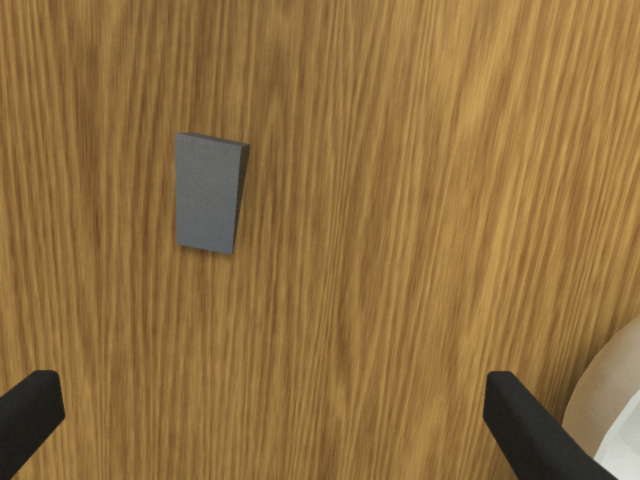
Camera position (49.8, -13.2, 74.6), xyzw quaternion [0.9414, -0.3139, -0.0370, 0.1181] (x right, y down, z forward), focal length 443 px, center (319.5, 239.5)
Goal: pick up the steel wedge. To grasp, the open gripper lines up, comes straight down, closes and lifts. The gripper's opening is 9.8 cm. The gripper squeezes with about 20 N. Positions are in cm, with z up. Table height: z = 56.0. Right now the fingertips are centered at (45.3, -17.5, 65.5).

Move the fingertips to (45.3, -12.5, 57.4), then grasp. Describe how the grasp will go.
It's held firmly, and lifts cleanly.

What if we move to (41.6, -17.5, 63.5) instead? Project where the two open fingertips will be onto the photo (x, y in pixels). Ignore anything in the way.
(9, 423) and (348, 423)

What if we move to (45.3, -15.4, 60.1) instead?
(108, 261) and (395, 261)

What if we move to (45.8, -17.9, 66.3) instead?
(73, 420) and (530, 421)

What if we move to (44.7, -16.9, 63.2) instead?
(79, 345) and (427, 346)

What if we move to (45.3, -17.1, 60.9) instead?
(133, 305) and (428, 306)
